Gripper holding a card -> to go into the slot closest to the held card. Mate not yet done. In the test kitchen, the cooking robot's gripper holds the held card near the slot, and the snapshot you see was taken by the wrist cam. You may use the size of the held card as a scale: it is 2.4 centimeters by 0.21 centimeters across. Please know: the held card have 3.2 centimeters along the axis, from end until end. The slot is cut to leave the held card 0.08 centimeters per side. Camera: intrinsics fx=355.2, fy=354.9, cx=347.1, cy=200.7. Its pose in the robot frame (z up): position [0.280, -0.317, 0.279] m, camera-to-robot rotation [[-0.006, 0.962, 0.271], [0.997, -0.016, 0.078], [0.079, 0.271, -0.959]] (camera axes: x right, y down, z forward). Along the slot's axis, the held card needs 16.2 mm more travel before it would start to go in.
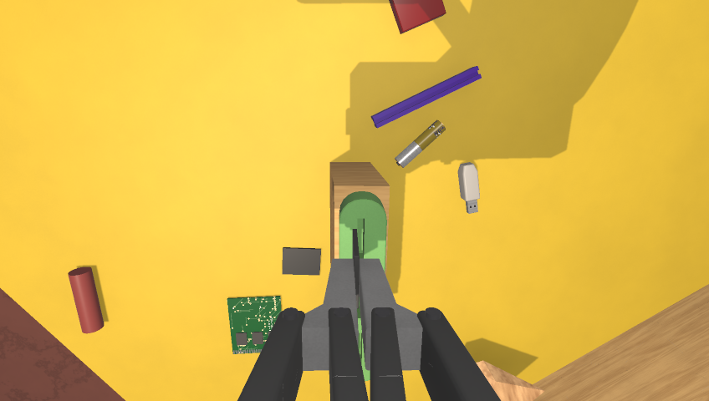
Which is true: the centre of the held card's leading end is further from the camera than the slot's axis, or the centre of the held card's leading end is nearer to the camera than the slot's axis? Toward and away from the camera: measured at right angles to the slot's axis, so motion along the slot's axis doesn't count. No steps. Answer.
Nearer
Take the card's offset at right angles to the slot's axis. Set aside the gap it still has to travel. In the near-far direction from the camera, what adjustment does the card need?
Move it farther from the camera.
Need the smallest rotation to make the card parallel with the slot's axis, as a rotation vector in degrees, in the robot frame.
[0, 0, 0]
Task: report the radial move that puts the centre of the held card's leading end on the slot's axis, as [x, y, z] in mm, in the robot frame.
[1.0, 3.8, 0.3]
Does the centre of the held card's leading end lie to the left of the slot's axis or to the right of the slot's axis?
Left
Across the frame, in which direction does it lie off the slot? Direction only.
left
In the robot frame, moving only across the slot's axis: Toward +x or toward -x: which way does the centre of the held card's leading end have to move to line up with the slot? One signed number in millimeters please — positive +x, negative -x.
1.0
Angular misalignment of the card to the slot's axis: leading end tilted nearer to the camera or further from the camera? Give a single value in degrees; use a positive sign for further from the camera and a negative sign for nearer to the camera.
0
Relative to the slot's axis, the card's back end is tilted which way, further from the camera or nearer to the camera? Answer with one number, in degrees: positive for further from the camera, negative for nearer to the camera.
0
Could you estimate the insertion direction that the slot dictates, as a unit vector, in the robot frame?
[0.00, 0.07, -1.00]
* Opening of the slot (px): (360, 241)
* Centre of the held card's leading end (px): (354, 251)
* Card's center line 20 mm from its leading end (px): (355, 269)
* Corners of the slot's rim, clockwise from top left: (357, 218), (364, 218), (363, 262), (356, 262)
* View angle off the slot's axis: 22°
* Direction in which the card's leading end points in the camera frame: [-0.01, -0.27, 0.96]
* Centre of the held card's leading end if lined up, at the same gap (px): (362, 253)
